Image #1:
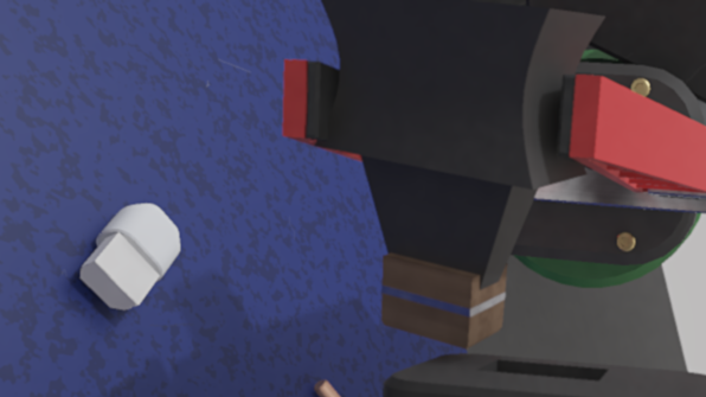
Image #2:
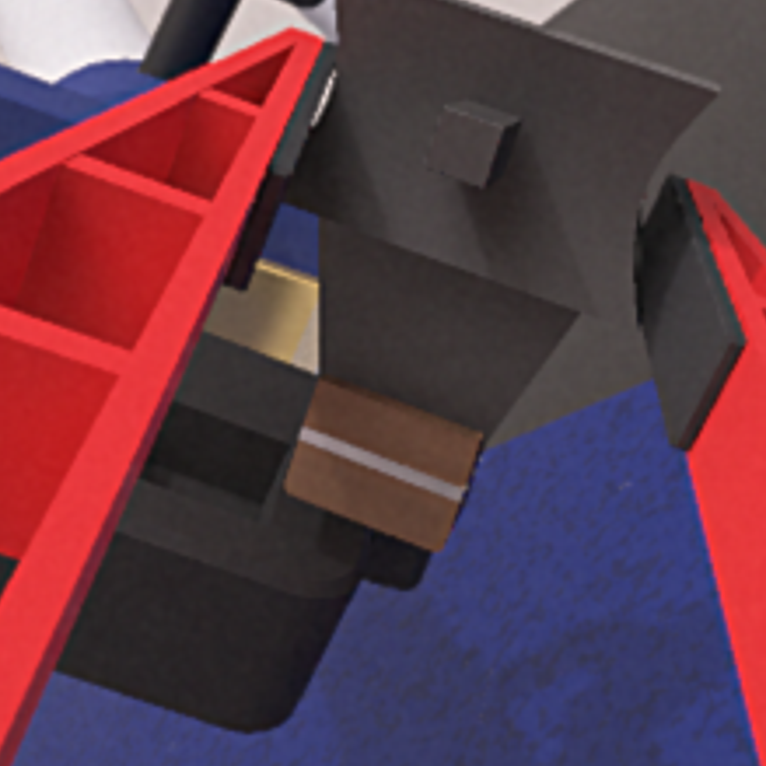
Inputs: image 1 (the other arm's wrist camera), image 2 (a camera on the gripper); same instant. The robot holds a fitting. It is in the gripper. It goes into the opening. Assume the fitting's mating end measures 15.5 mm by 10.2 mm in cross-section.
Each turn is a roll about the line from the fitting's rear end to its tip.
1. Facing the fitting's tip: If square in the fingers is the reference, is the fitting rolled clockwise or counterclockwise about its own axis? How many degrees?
Counterclockwise, 14.5°
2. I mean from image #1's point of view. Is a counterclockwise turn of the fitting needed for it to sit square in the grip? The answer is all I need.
Yes
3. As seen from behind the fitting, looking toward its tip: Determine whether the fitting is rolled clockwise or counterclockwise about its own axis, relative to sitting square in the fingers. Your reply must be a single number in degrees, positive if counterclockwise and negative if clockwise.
-14.5
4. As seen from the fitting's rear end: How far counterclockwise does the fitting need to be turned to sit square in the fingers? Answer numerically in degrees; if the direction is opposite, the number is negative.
+14.5
